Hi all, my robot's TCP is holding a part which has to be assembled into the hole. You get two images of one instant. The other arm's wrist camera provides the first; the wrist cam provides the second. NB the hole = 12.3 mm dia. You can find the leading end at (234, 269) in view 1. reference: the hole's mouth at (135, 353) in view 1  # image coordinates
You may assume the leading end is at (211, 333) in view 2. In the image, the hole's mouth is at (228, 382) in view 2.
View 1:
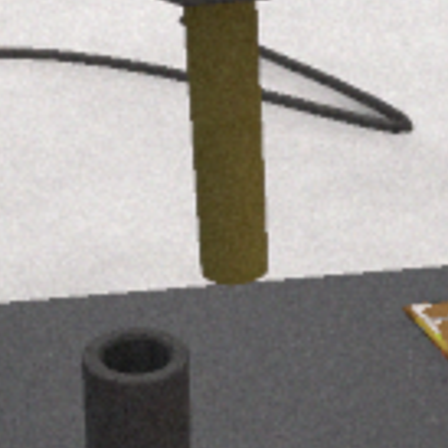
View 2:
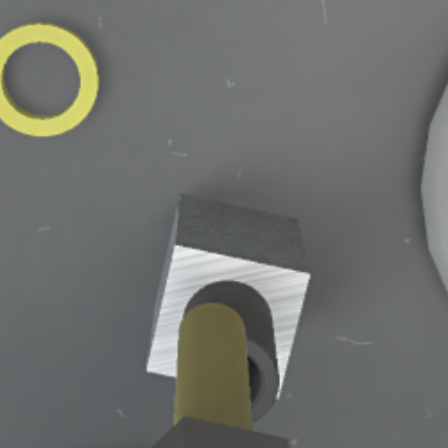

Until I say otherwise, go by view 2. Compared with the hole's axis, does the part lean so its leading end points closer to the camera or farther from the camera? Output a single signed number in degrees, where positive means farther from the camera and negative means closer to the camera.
-3

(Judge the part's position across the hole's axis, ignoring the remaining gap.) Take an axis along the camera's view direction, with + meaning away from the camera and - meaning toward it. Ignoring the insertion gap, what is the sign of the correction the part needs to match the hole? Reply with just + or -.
+

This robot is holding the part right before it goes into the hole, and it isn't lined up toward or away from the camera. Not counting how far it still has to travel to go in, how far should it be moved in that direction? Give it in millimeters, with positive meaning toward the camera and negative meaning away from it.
-17.0 mm

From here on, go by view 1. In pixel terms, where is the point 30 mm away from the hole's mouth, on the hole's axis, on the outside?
(131, 198)

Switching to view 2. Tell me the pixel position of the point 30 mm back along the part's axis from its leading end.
(212, 424)

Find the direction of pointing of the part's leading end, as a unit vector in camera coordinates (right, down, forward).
[-0.01, -0.27, 0.96]

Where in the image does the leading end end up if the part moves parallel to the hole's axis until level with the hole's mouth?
(212, 297)

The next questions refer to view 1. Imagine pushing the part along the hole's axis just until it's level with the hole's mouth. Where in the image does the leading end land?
(234, 354)

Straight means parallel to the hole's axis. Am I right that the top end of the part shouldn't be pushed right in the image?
No
